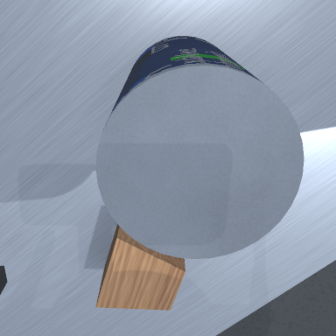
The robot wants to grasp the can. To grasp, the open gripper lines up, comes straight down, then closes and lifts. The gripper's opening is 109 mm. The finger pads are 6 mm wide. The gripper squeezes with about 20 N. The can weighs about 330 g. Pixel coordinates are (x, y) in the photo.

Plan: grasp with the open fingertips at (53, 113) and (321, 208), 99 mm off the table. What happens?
It's held firmly, and lifts cleanly.
